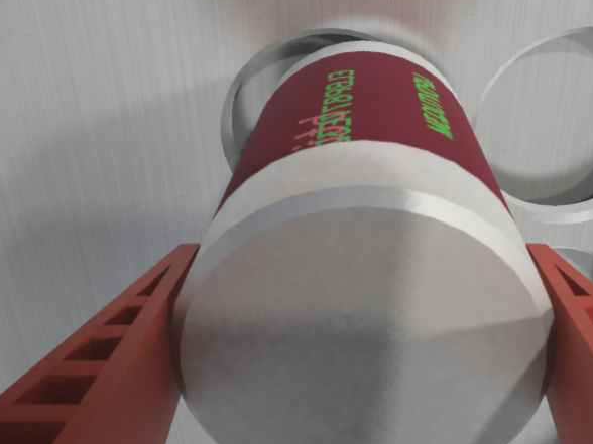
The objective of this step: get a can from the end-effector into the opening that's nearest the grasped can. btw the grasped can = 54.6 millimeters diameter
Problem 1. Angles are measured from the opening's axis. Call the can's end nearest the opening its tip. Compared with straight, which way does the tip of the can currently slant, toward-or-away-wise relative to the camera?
Away from the camera

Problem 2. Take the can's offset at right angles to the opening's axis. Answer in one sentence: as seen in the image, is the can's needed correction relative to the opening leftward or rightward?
Its needed correction is leftward.

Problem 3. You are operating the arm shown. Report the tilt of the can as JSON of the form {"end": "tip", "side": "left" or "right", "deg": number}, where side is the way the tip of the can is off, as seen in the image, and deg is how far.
{"end": "tip", "side": "right", "deg": 2}

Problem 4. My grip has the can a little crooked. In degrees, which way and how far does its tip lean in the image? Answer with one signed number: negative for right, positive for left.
-2°
